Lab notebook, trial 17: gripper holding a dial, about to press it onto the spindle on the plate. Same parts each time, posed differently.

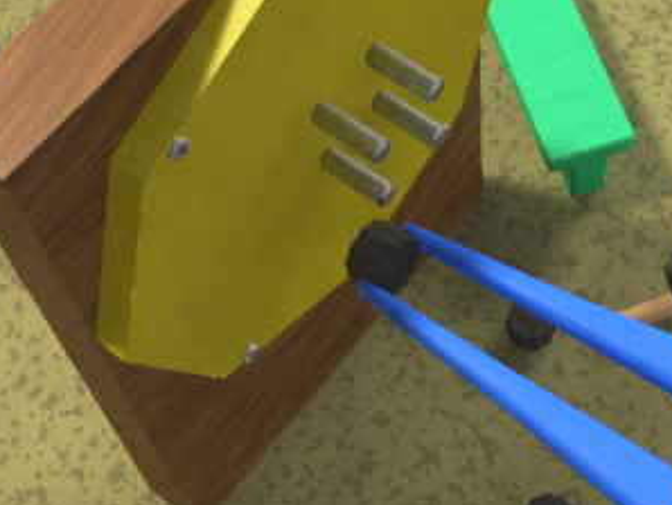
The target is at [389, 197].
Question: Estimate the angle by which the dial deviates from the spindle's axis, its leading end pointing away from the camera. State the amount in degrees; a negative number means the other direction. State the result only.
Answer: 7

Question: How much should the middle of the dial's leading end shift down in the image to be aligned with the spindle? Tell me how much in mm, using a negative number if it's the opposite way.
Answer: -17
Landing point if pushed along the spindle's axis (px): [361, 244]

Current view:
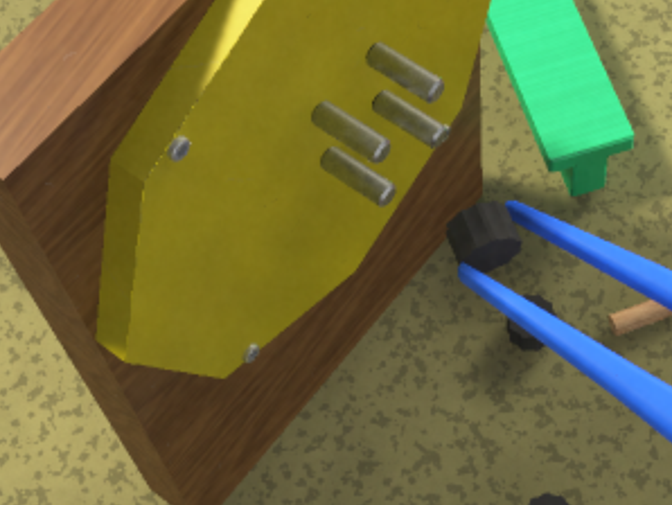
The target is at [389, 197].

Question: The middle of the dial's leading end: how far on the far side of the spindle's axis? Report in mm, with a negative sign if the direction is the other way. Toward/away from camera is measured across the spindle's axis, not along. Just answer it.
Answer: 8

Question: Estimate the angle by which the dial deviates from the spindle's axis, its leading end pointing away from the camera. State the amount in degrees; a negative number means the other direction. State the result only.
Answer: 13

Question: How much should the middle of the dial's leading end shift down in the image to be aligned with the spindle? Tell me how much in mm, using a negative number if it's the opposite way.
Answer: 9
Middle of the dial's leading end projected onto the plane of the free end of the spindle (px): [412, 179]

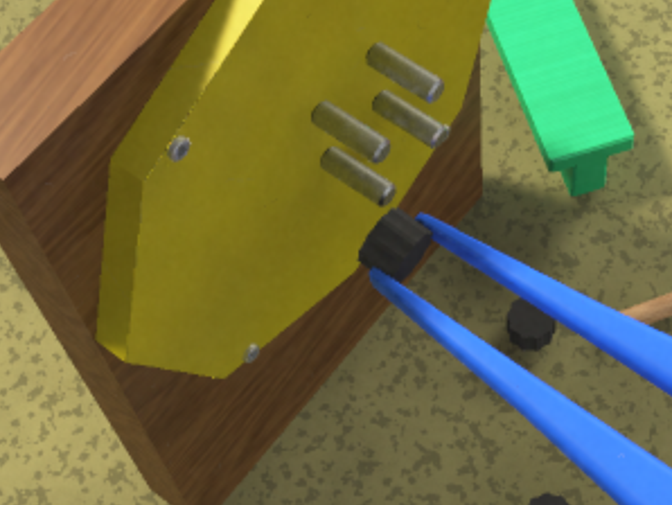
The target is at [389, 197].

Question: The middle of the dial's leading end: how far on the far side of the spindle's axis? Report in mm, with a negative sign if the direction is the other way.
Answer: -1

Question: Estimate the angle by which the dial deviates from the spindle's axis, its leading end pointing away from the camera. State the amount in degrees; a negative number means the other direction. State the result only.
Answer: -6

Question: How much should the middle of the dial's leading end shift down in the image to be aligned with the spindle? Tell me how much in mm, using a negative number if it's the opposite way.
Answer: -11
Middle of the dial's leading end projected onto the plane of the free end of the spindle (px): [368, 227]

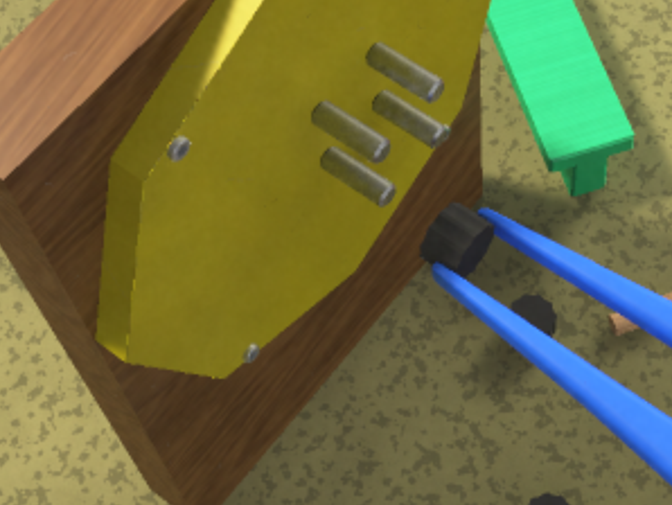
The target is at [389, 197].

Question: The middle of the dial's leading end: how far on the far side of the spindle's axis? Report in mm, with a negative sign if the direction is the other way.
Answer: 0

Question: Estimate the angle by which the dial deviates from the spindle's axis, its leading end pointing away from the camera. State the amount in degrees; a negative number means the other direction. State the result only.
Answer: 0

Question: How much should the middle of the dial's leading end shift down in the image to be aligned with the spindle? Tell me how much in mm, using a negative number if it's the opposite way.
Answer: 0
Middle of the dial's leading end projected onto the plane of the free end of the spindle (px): [389, 197]
